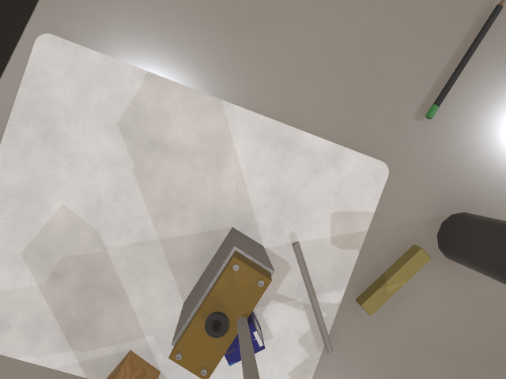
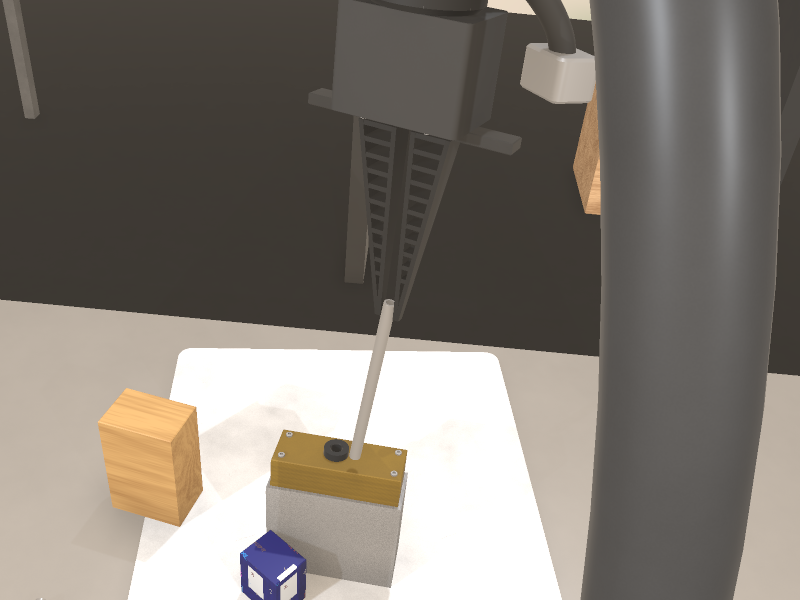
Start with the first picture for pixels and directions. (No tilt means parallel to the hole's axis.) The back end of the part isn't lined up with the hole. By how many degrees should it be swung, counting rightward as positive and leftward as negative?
-5°
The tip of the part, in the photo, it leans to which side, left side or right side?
left
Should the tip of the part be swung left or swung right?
It should be swung right.
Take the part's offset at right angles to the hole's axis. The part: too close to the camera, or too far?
Too close
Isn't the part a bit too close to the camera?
Yes
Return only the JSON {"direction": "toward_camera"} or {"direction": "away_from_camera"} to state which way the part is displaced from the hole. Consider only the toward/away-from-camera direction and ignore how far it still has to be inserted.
{"direction": "toward_camera"}
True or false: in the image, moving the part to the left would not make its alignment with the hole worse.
True
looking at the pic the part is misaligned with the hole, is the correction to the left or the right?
to the left
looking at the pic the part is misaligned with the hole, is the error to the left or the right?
to the right
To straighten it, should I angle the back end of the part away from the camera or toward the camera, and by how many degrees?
Away from the camera, 5 degrees
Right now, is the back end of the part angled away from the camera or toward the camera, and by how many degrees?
Toward the camera, 5 degrees
